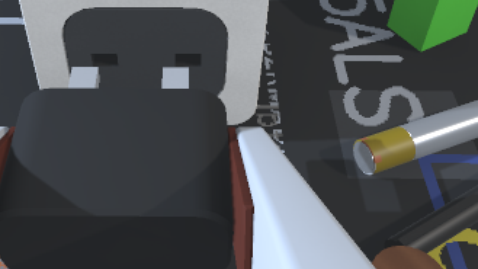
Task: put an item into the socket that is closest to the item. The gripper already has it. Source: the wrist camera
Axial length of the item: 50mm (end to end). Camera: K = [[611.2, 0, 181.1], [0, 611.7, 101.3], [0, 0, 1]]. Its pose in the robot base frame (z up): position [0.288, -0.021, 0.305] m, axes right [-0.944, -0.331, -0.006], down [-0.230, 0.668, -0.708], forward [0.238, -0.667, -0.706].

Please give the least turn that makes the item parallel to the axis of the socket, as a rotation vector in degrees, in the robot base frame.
[0, 0, 0]
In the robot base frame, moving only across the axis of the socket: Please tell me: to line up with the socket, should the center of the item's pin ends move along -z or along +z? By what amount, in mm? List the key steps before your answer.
Move right ≈ 3.6 mm, along [-0.94, -0.32, -0.12]
Move farther from the camera ≈ 5.1 mm, along [0.11, 0.04, -0.99]
z: 3.6 × -0.12 + 5.1 × -0.99 = -5.5 mm
So: -z, 5.5 mm
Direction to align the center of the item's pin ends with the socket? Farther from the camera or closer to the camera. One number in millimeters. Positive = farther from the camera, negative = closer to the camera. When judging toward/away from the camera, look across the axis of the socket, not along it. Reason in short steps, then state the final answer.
Tip at (131, 72), socket at (146, 60)
Gap along the axis ≈ 10.7 mm
Pushed straight in, it lands at (133, 44)
Its miss has a component of 15.1 px closer to the camera
Scale that way ≈ 2.93 px/mm
Offset = 15.1 / 2.93 = 5.2 mm
So: +5.2
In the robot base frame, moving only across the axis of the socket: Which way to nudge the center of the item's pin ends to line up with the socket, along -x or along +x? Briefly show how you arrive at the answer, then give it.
Move right ≈ 3.6 mm, along [-0.94, -0.32, -0.12]
Move farther from the camera ≈ 5.1 mm, along [0.11, 0.04, -0.99]
x: 3.6 × -0.94 + 5.1 × 0.11 = -2.8 mm
So: -x
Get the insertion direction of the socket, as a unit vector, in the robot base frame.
[0.32, -0.95, 0.00]
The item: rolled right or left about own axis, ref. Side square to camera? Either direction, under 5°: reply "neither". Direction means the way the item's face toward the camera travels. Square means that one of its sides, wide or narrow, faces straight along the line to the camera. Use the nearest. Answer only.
left
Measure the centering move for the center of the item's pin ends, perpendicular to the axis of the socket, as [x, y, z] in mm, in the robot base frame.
[-2.8, -1.0, -5.5]
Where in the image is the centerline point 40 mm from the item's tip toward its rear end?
(117, 207)
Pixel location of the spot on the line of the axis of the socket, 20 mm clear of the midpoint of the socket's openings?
(142, 115)
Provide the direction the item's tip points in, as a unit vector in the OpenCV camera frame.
[0.01, -0.71, 0.71]
